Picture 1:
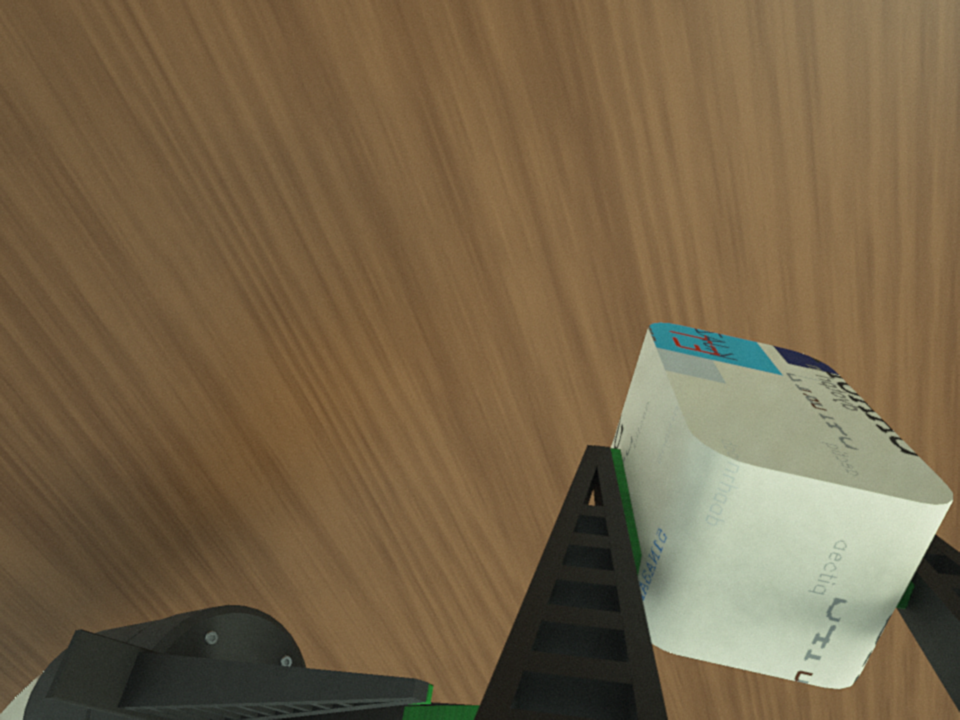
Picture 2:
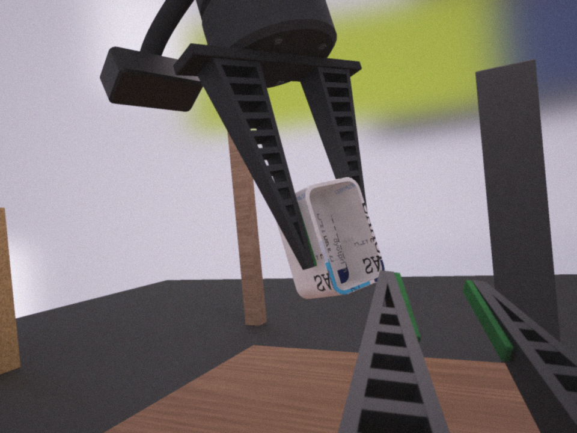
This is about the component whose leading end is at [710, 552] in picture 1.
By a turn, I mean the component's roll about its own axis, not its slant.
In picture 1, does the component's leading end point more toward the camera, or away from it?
away
